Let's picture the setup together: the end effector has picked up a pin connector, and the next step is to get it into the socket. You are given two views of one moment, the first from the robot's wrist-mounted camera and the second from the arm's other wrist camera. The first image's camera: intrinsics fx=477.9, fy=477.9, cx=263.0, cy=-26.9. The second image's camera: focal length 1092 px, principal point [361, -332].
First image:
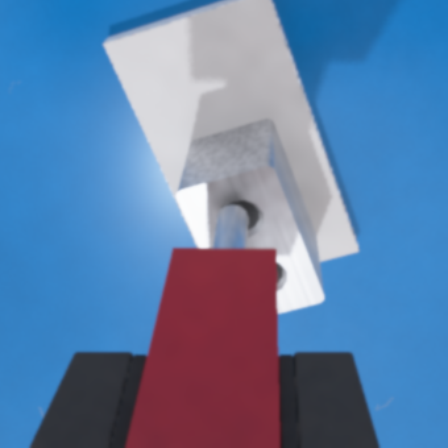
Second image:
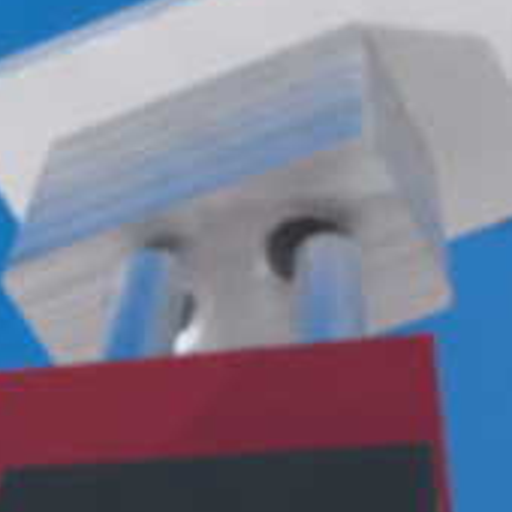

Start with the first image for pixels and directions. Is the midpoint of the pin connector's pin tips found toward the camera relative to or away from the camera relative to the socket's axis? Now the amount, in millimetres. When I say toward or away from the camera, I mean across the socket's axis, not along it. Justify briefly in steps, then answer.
The first image: tip at [233, 249], socket at [252, 248]
The second image: tip at [240, 269], socket at [228, 289]
Let g be the gap along the axis, d the offset away from the first image's camera, and s the offset to the right in the first image
s ≈ -3.1 mm
In the first image it looks 0.2 mm out along the axis: 0.71 g + 0.7 d + 0.02 s = 0.2
In the second image it looks 0.6 mm across the axis (right is positive): -0.99 d + 0.15 s = 0.6
Solving: g = 1.4 mm, d = -1.1 mm
Final answer: Toward, 1.1 mm
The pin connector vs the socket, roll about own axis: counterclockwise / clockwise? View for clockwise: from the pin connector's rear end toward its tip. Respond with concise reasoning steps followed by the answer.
Across its tip, its midline runs from [219, 249] to [247, 249]
Matched to the socket, that would run from [220, 252] to [246, 245]
So it's rolled about 19° clockwise
Final answer: Clockwise
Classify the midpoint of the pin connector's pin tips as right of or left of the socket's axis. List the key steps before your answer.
Tip at [233, 249], socket at [252, 248]
Gap along the axis ≈ 1.4 mm
Pushed straight in, it lands at [234, 242]
Its miss has a component of 19.3 px left
Scale that way ≈ 6.26 px/mm
Offset = 19.3 / 6.26 = 3.1 mm
Final answer: Left
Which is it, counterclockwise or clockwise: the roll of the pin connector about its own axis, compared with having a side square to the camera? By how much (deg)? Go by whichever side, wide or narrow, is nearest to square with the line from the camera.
Counterclockwise, 5 degrees
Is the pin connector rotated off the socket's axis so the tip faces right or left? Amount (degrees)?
0 degrees
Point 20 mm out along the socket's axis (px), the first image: [247, 386]
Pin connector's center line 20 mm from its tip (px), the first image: [220, 390]
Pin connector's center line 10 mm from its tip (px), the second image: [227, 405]
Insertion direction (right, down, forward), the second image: [-0.02, -0.28, 0.96]
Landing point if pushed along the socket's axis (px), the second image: [242, 253]
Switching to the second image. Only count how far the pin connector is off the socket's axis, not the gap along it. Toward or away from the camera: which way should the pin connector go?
Away from the camera
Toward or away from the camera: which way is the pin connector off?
Toward the camera
